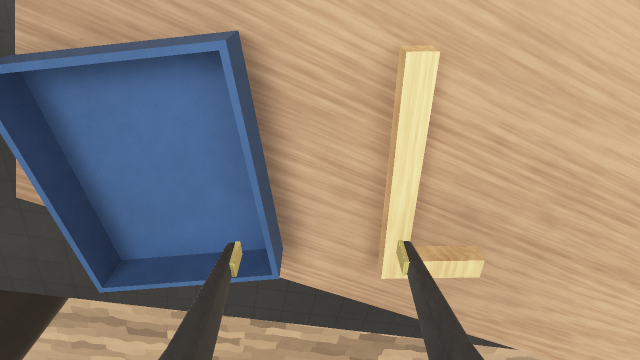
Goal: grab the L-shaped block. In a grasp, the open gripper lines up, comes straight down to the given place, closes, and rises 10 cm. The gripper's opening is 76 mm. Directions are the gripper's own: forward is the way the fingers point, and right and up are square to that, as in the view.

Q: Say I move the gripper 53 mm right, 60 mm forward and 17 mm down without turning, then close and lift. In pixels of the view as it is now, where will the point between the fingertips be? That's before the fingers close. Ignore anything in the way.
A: [399, 202]

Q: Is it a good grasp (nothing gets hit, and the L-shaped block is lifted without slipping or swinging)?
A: Yes.
